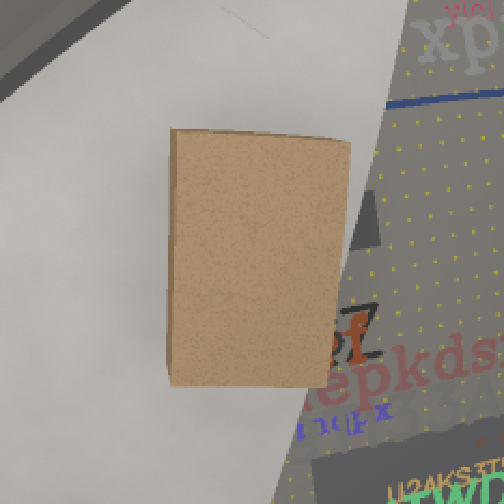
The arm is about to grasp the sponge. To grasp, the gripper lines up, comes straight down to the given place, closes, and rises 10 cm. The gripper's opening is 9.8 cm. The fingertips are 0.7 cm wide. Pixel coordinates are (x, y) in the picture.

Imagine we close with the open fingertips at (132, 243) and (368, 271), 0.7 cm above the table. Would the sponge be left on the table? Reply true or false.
true
